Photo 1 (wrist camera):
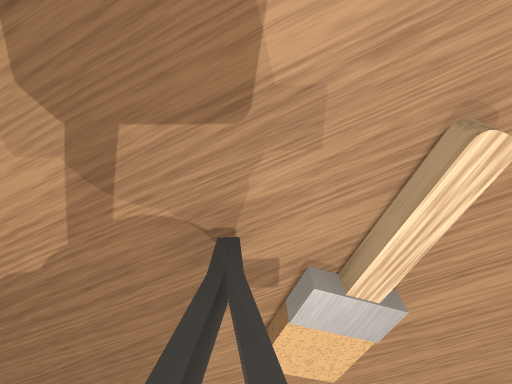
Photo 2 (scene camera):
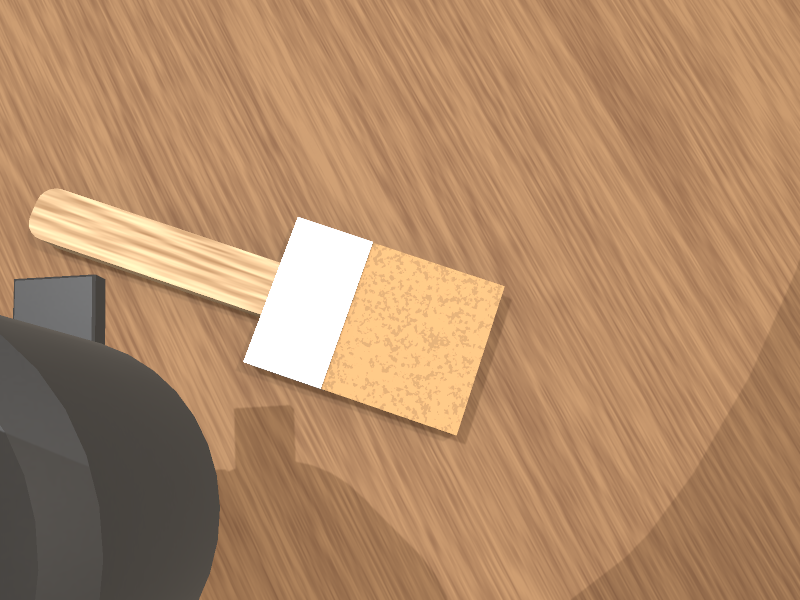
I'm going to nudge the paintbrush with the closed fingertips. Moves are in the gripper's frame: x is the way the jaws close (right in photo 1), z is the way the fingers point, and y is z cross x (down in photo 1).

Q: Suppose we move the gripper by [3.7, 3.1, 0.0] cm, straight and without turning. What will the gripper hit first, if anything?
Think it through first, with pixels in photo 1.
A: Path of the gripper's tip: [229, 251] to [312, 297]
Height above the table: 0.8 cm to 0.8 cm
After 3.5 cm, a finger hits the paintbrush at [302, 305].
Answer: The paintbrush

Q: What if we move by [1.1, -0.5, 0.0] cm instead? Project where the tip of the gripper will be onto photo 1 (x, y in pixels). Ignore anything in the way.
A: [256, 242]

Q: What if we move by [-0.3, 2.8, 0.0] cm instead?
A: [227, 296]
